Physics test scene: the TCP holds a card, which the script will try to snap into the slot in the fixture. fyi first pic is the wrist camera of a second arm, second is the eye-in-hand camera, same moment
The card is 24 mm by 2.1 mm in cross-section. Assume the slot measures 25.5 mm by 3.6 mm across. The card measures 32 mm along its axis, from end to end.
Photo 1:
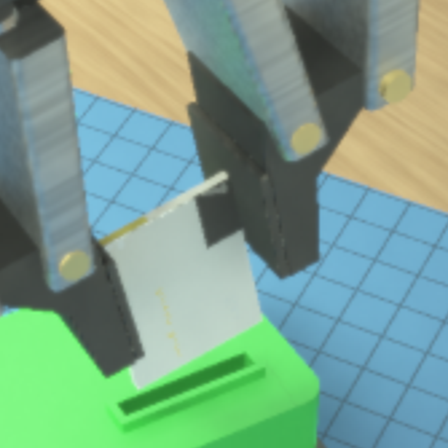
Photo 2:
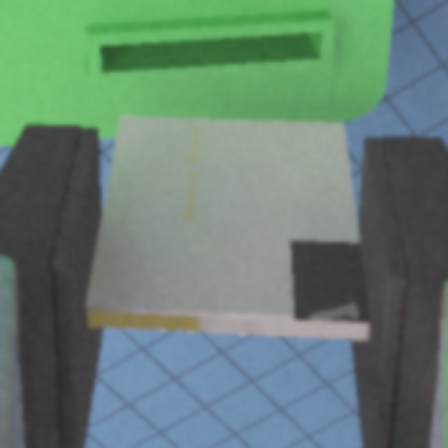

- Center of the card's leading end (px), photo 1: (198, 352)
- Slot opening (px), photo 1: (186, 383)
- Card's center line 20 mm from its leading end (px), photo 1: (174, 267)
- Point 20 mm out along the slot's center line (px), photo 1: (184, 295)
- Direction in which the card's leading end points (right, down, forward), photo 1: [0.26, 0.57, 0.78]
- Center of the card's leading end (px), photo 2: (230, 126)
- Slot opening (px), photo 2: (211, 52)
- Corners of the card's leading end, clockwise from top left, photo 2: (120, 114), (343, 122), (342, 139), (120, 131)
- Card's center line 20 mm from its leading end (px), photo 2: (228, 239)
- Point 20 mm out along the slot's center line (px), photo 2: (244, 150)
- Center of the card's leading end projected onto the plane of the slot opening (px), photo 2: (215, 79)
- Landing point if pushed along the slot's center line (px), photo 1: (198, 395)
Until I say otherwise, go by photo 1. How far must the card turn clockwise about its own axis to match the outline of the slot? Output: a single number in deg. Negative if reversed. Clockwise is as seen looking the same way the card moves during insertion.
0
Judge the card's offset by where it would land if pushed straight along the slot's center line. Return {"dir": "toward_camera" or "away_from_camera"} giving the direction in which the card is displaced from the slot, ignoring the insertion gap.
{"dir": "toward_camera"}
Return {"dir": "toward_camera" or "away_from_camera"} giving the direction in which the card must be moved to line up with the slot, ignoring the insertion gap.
{"dir": "away_from_camera"}
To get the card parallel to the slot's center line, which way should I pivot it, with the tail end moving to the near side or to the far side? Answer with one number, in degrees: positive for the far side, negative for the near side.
4
